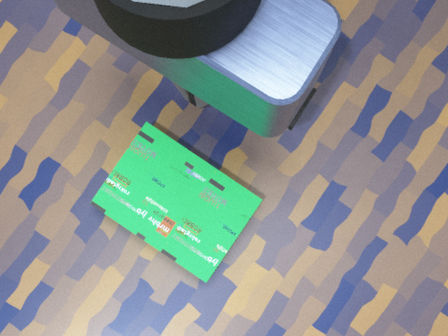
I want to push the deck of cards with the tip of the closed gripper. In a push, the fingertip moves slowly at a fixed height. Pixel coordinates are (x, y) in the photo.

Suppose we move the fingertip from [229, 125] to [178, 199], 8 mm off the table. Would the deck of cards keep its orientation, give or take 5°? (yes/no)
yes
